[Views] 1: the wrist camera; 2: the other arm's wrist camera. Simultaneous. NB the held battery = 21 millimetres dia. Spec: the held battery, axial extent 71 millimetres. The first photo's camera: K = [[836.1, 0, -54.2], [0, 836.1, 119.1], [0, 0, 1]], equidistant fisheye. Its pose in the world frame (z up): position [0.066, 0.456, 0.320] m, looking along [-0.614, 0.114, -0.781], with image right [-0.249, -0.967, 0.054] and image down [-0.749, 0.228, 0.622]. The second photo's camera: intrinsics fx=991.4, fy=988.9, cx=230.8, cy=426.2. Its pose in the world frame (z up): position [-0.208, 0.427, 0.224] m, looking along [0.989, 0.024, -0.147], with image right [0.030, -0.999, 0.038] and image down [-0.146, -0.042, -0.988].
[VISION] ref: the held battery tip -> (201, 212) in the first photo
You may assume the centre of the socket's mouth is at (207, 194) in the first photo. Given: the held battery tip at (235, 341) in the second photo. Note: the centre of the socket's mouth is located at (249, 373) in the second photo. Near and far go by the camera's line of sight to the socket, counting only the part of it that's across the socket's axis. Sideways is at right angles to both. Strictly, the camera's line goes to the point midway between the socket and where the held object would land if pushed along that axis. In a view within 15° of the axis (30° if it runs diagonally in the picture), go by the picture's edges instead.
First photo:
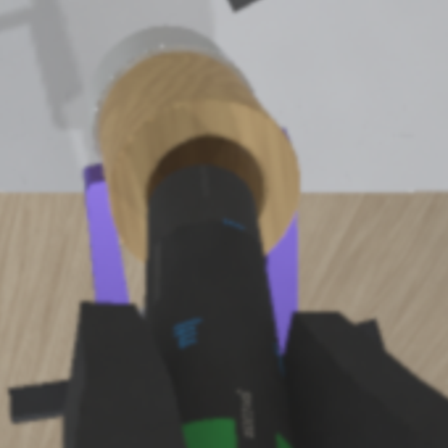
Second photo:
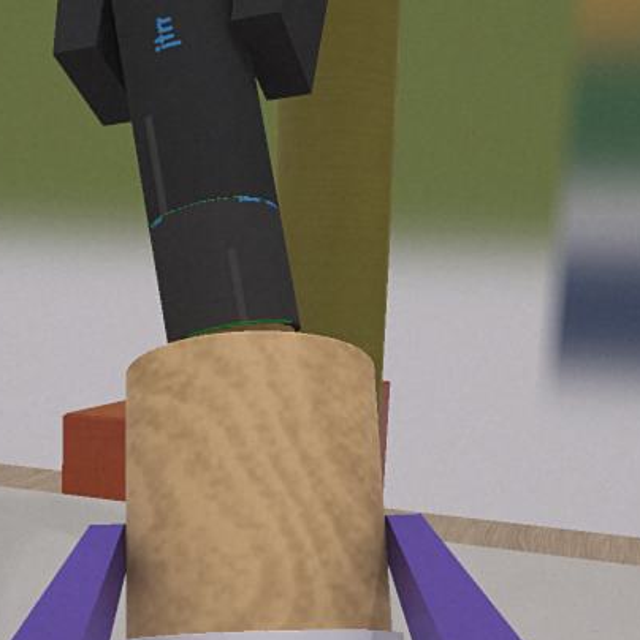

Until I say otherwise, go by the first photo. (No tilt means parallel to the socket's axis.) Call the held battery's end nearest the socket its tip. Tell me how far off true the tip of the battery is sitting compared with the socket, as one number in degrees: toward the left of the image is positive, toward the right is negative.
-9.1°

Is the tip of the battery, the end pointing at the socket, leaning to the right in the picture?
Yes

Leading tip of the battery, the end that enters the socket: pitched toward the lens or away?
Toward the lens

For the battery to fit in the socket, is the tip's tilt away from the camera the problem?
No

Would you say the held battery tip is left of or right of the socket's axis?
left
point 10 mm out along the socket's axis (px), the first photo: (216, 214)
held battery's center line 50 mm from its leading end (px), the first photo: (212, 398)
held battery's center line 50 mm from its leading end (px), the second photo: (184, 46)
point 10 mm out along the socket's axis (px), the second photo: (247, 313)
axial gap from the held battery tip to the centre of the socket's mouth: 5 mm
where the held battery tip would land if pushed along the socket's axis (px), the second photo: (236, 370)
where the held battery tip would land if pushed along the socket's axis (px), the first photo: (197, 202)

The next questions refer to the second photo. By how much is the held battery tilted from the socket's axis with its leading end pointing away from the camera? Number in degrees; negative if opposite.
7.1

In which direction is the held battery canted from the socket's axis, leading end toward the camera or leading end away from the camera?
away
